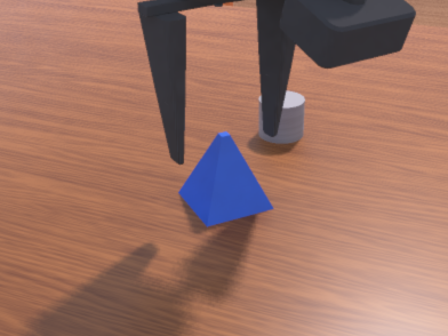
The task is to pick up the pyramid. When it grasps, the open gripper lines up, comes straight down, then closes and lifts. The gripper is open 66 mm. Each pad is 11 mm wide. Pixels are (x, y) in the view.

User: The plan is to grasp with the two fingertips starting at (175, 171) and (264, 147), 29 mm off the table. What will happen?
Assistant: It's held firmly, and lifts cleanly.
